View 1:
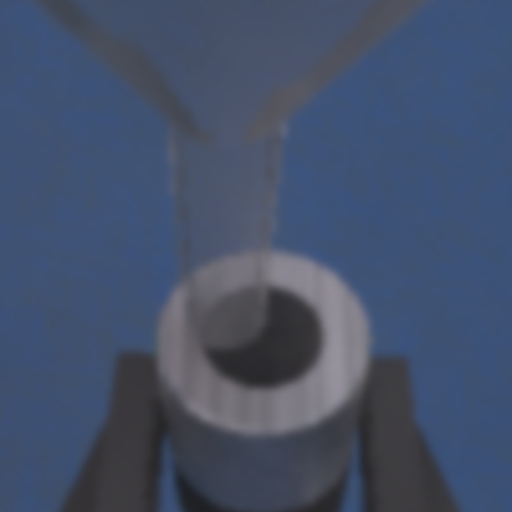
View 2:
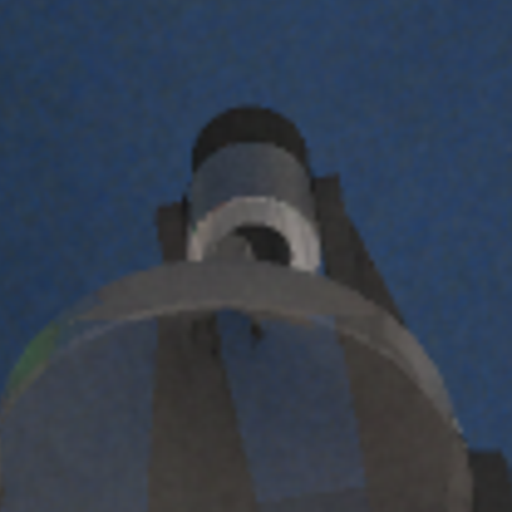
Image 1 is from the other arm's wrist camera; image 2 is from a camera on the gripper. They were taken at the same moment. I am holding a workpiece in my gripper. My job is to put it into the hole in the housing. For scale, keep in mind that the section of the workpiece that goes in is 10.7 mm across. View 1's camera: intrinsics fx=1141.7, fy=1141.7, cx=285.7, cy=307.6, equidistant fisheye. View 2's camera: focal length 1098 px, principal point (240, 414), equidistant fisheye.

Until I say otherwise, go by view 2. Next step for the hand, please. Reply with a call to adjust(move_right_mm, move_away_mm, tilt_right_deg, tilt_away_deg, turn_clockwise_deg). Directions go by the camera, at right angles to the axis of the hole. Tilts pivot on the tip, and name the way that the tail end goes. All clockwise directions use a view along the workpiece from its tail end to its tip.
adjust(4.5, 0.9, 0, 8, 0)
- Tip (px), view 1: (223, 318)
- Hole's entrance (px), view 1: (262, 335)
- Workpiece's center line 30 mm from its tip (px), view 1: (226, 93)
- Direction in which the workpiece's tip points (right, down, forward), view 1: [-0.05, 0.66, 0.75]
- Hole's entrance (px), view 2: (253, 256)
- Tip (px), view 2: (227, 255)
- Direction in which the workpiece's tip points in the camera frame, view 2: [-0.01, -0.54, 0.84]
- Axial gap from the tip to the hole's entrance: 0.7 mm
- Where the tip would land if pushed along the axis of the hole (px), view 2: (227, 252)
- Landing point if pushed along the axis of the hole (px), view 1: (223, 321)
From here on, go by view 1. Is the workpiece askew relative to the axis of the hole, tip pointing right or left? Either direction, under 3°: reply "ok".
ok
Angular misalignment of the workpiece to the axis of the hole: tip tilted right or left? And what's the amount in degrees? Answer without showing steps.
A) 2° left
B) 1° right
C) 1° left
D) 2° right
A
